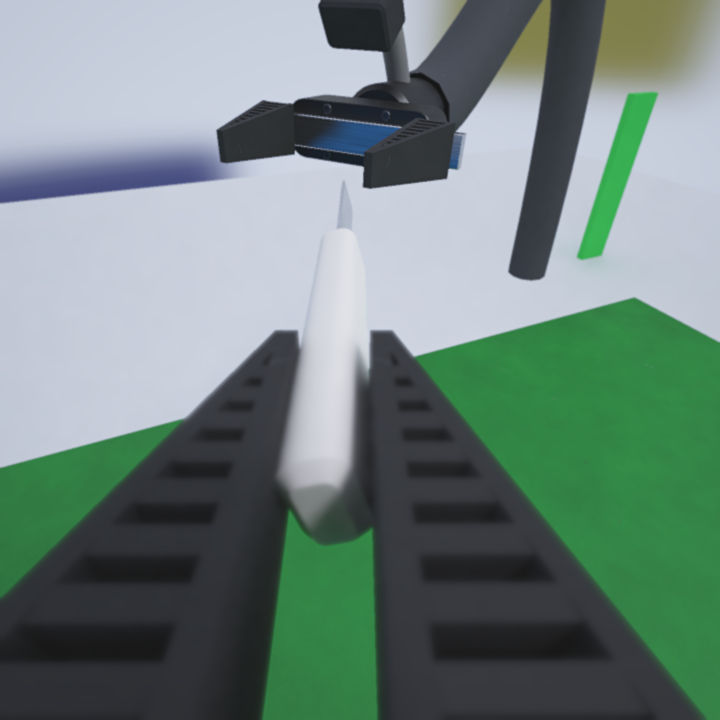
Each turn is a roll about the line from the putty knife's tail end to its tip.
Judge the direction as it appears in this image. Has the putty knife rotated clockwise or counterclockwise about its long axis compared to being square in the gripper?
counterclockwise

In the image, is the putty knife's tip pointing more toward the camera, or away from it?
away
